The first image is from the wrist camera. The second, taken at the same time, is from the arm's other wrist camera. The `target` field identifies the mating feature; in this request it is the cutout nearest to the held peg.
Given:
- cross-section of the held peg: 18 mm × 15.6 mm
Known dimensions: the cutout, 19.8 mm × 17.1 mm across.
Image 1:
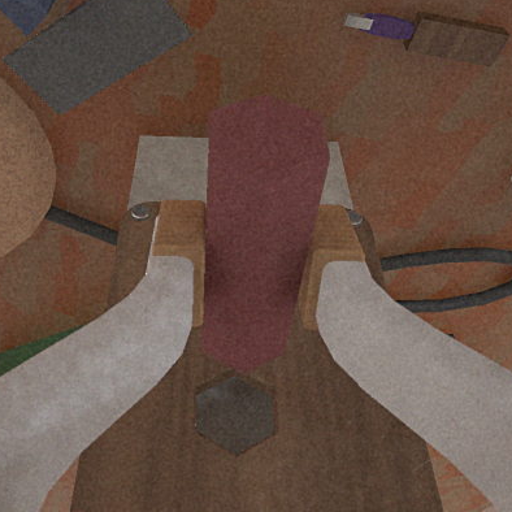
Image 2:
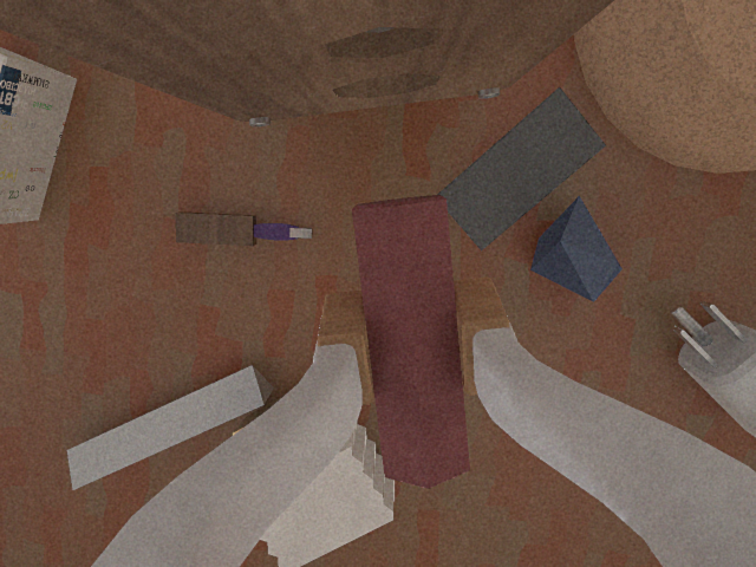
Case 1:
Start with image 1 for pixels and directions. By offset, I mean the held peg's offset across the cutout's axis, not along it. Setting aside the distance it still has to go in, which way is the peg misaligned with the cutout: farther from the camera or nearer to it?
Farther

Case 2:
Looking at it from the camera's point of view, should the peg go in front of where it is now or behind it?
front
